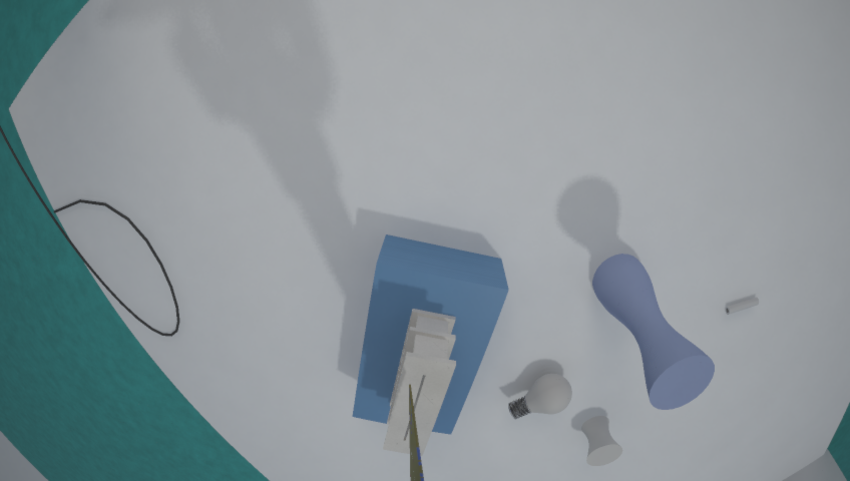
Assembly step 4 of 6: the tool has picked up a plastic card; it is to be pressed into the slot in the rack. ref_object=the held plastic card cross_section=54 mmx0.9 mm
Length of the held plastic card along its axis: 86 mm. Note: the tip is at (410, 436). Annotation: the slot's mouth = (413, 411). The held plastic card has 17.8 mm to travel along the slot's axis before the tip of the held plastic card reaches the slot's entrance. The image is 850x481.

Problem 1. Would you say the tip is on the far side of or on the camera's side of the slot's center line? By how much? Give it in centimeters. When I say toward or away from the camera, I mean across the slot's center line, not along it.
0.16 cm to the camera's side
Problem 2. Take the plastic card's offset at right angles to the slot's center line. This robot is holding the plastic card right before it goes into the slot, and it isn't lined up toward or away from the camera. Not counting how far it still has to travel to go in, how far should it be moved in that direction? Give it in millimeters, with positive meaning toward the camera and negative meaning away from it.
-1.6 mm
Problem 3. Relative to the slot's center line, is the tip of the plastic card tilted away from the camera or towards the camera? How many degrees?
27.6° away
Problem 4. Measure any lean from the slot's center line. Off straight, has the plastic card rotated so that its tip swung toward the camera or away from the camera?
Away from the camera
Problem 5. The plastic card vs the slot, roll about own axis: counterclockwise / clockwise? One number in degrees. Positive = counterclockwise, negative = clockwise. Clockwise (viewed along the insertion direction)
11.6
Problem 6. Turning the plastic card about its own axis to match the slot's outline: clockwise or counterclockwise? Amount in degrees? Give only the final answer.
11.6° clockwise
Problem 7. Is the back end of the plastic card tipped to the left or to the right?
right
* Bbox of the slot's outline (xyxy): [403, 376, 425, 439]
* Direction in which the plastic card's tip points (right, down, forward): [-0.08, 0.02, 1.00]
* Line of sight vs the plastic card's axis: 26.2°
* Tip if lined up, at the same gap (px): (410, 438)
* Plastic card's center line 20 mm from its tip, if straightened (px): (407, 471)
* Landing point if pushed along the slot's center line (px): (413, 409)
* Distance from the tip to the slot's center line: 0.16 cm
